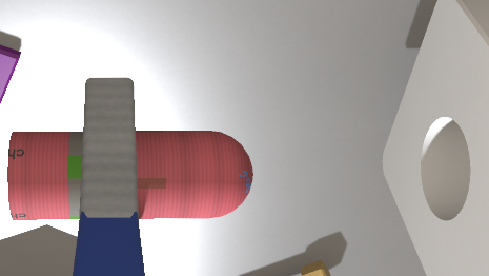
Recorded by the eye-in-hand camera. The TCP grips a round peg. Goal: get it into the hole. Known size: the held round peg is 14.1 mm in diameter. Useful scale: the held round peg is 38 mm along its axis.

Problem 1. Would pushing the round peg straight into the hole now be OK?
Yes. It's lined up and straight, so guide it straight in.
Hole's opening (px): (443, 168)
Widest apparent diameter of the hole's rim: 104 px
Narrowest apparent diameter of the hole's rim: 49 px
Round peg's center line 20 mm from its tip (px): (127, 174)
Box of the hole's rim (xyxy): [420, 116, 470, 220]
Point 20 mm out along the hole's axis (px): (321, 169)
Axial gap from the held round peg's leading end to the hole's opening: 31.2 mm
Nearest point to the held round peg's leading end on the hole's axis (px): (252, 169)
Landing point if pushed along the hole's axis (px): (441, 172)
